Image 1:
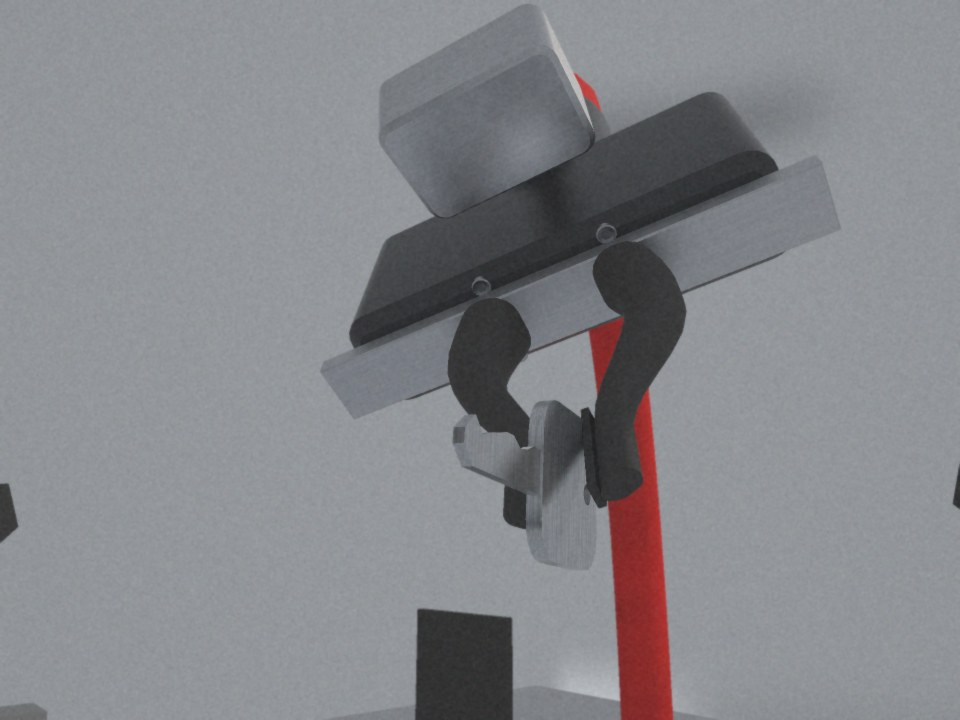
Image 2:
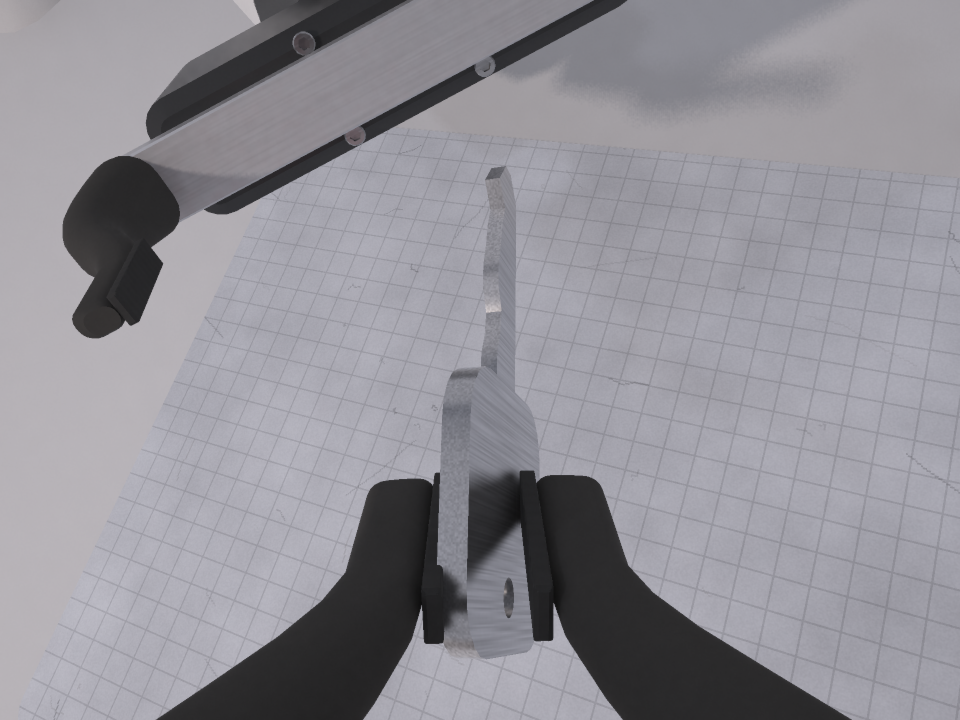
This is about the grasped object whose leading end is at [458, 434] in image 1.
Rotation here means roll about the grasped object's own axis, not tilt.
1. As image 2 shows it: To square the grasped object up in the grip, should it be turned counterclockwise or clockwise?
clockwise

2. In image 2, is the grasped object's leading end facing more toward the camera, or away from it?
away
